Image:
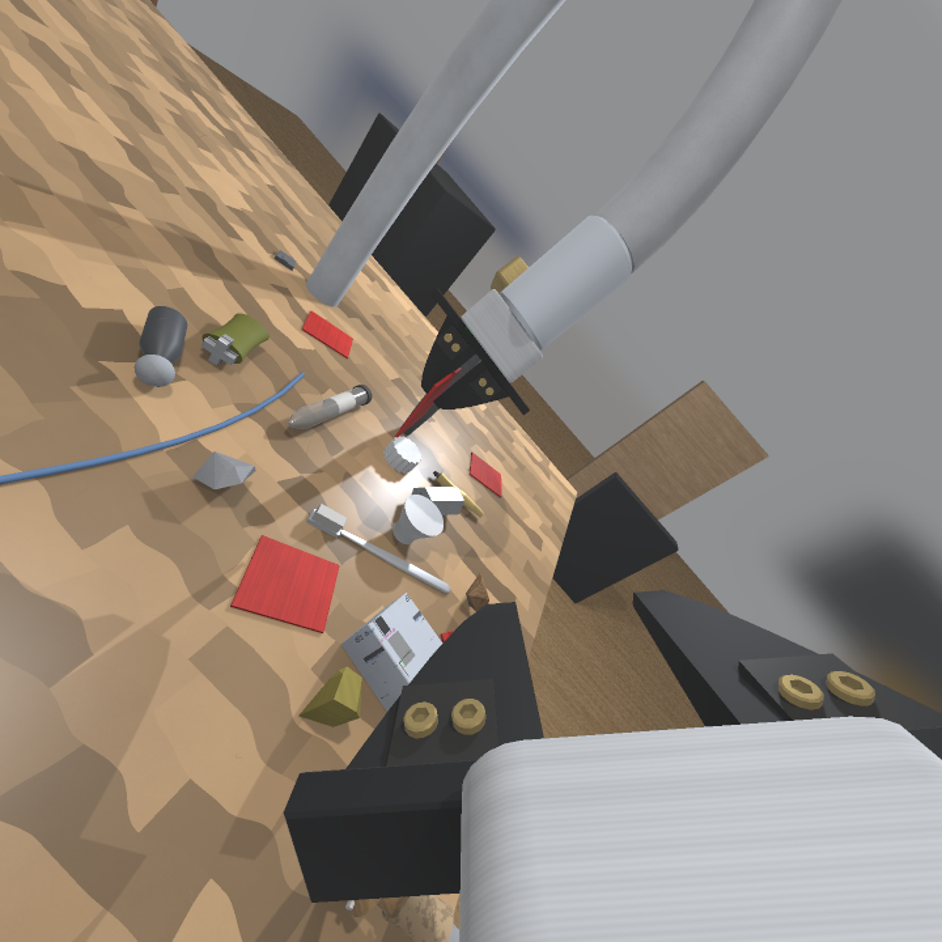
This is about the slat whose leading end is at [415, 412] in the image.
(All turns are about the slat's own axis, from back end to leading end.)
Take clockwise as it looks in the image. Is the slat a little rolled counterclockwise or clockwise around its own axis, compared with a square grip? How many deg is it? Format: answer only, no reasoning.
Counterclockwise, 11°

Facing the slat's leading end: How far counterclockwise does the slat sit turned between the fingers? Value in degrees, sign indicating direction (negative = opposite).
11
